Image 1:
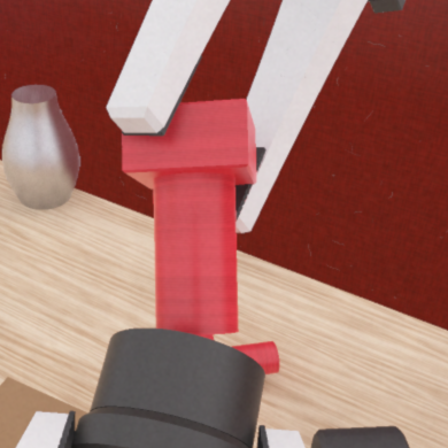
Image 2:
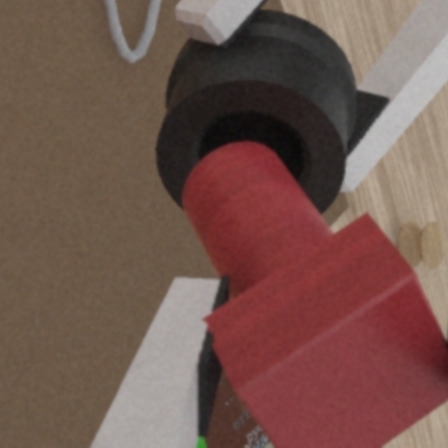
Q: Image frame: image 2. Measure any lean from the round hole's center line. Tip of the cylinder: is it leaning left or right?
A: Left.
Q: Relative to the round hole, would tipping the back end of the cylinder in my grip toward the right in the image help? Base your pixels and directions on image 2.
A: No
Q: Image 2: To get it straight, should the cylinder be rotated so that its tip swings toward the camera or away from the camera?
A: Toward the camera
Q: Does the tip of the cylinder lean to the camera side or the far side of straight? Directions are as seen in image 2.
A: It leans to the far side, by 6°.
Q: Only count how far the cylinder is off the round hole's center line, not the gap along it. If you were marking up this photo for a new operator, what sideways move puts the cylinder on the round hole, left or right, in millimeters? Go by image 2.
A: Right, 2 mm
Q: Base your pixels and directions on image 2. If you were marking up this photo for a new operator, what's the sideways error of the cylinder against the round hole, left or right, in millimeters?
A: Left, 2 mm
